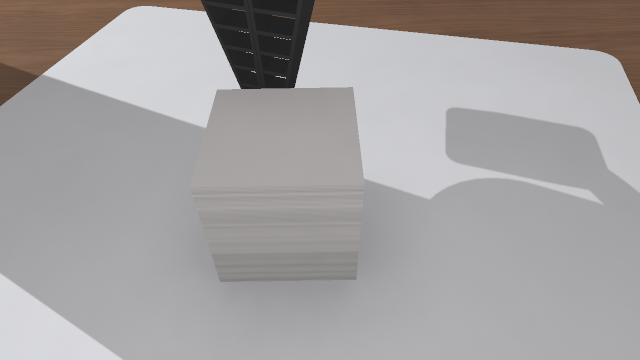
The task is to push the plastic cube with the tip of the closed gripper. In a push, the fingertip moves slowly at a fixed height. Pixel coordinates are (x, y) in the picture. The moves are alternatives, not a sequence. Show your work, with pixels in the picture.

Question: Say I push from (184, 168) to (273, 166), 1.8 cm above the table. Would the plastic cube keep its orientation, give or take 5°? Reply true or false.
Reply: Center of mass: (286, 184)
Looking along the push, its line passes 2.0 cm left of the center of mass.
Pushing on the left turns it clockwise.
Answer: false

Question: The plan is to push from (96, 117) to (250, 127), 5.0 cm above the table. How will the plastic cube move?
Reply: Center of mass: (286, 184)
Looking along the push, its line passes 0.7 cm left of the center of mass.
Pushing on the left turns it clockwise.
Answer: It slides, and turns clockwise by about 10° (seen from above).
